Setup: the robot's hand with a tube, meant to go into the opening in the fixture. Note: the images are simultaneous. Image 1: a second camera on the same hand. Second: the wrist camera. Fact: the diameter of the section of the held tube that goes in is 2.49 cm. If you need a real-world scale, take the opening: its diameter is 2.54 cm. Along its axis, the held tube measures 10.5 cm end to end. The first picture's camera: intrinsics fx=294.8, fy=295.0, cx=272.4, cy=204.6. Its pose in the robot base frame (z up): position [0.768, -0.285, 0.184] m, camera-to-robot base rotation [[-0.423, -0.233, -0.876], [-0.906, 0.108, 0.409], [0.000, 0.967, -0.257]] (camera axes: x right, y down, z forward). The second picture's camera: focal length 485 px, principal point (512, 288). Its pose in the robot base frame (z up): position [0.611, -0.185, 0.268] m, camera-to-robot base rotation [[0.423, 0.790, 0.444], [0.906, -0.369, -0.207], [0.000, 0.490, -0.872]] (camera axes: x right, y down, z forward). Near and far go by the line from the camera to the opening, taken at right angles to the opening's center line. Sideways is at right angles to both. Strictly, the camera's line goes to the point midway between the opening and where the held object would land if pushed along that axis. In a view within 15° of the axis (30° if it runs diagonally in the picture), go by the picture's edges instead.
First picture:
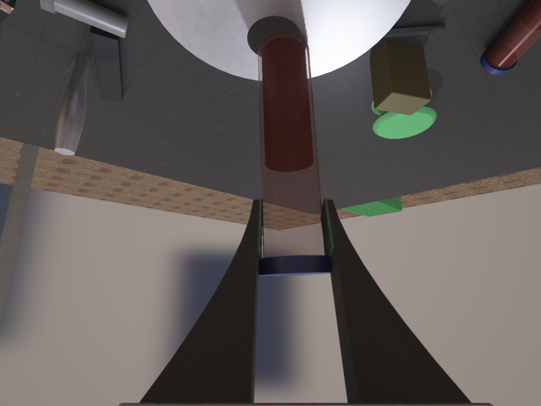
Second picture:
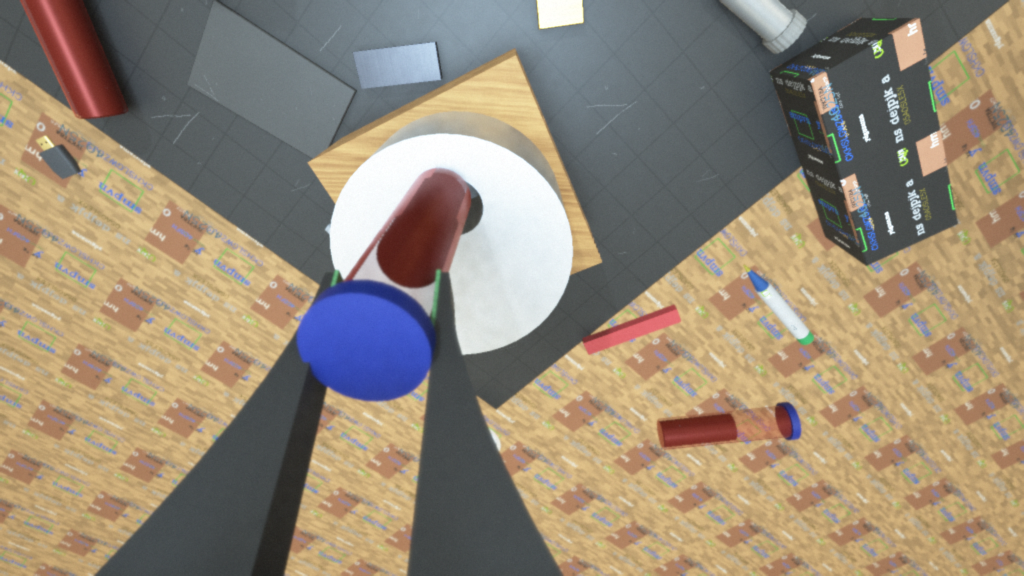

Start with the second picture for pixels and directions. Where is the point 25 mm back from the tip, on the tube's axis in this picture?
(430, 219)

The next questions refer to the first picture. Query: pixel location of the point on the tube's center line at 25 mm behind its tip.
(285, 96)

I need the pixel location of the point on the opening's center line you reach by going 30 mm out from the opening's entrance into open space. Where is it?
(274, 95)

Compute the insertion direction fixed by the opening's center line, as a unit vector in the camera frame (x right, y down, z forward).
[0.00, -0.97, 0.26]

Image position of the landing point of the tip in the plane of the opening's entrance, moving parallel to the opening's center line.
(283, 48)

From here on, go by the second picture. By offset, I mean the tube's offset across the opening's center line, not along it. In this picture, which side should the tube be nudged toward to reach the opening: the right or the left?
It should be nudged toward the right.

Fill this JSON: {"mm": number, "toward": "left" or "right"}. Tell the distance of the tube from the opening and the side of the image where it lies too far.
{"mm": 6.1, "toward": "left"}

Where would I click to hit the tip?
(441, 196)

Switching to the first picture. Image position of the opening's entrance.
(274, 39)

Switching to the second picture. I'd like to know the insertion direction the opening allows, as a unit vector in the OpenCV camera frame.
[0.00, -0.49, 0.87]

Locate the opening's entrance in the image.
(453, 207)

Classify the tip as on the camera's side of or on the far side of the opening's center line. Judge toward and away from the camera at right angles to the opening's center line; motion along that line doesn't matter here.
camera's side

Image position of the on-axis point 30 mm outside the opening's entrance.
(444, 235)

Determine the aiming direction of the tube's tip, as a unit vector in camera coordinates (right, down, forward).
[0.04, -0.49, 0.87]

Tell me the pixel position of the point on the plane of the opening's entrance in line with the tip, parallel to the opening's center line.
(441, 195)

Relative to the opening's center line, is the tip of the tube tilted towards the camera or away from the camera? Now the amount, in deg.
1° towards

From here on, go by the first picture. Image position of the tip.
(283, 51)
